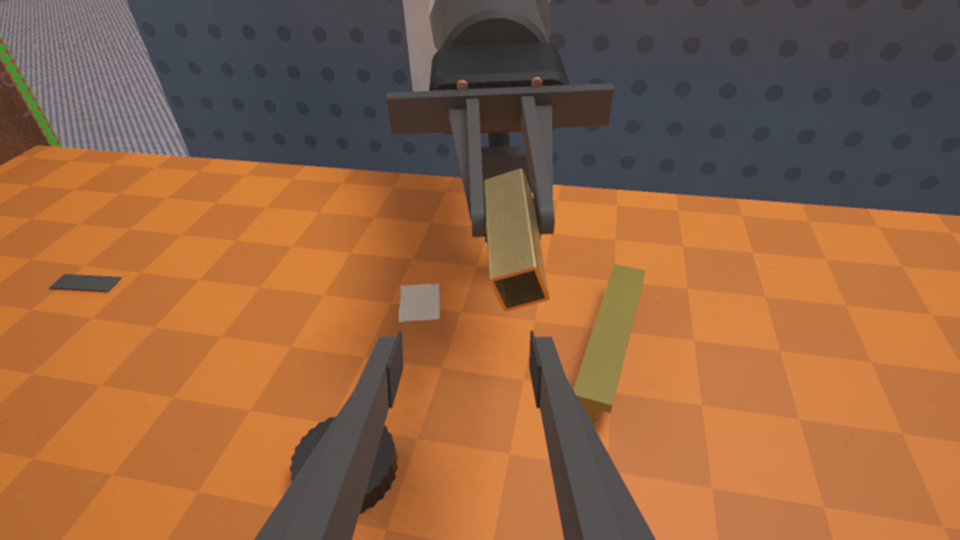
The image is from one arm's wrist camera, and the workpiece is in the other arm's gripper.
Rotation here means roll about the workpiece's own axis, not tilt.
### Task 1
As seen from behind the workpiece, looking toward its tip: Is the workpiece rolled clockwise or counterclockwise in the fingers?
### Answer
clockwise
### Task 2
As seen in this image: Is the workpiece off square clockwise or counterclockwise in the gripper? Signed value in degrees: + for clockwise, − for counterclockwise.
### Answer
-18
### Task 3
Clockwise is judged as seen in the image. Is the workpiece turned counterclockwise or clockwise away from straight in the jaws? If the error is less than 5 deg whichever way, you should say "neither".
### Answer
counterclockwise
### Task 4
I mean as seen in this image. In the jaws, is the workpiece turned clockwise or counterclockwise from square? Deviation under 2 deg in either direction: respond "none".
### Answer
counterclockwise
